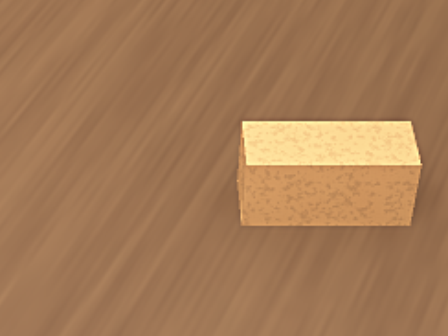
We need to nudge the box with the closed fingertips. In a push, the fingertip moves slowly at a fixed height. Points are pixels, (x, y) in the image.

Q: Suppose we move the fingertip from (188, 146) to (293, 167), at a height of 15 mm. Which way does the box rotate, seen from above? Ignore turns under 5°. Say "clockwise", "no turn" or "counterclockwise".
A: no turn
